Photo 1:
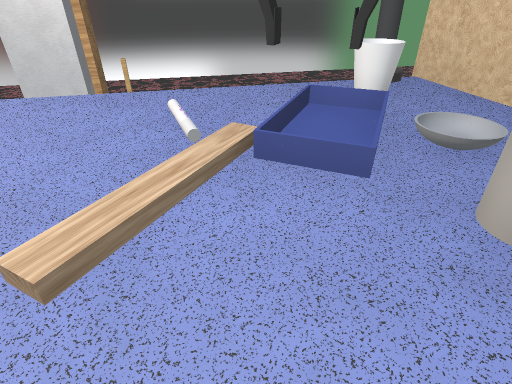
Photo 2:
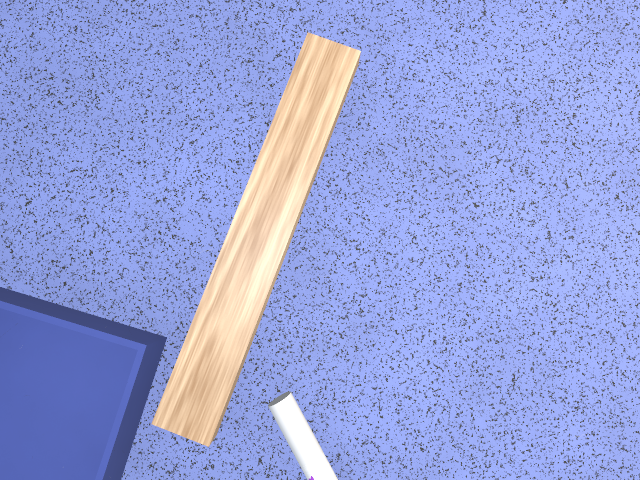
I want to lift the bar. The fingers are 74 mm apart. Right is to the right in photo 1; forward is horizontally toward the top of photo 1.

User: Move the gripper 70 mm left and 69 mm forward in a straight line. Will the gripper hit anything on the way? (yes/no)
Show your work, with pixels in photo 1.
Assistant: Path of the gripper's tip: [312, 45] to [244, 38]
Height above the table: 105 mm to 105 mm
Nothing is in the way.
Answer: no
